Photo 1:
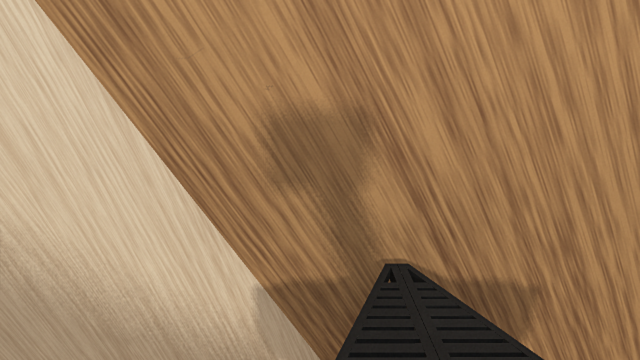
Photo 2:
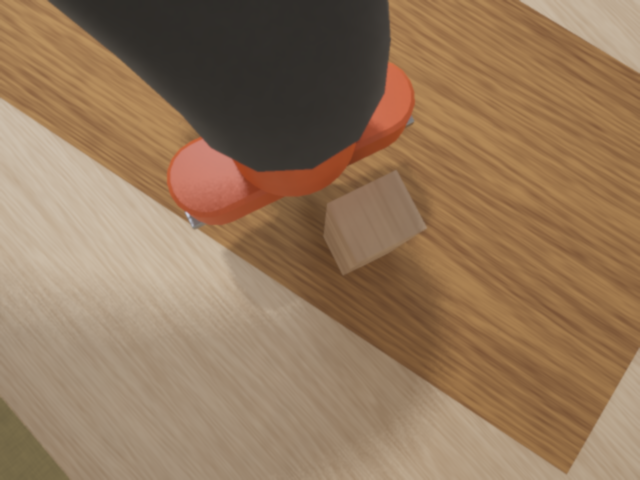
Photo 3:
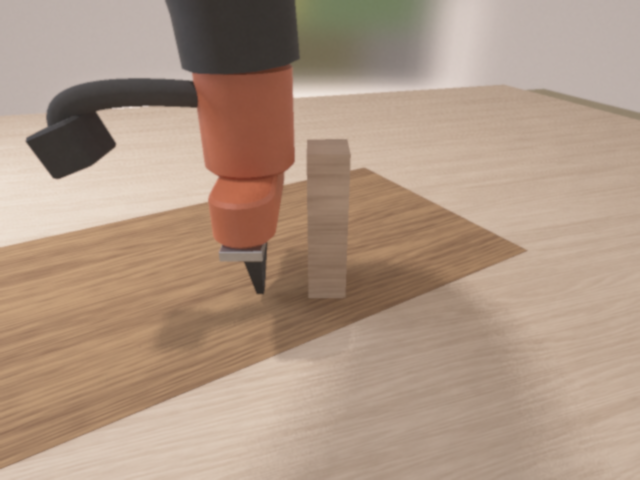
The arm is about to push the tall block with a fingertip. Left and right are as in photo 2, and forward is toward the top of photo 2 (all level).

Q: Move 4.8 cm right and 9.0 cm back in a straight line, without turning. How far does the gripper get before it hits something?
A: About 0.7 cm
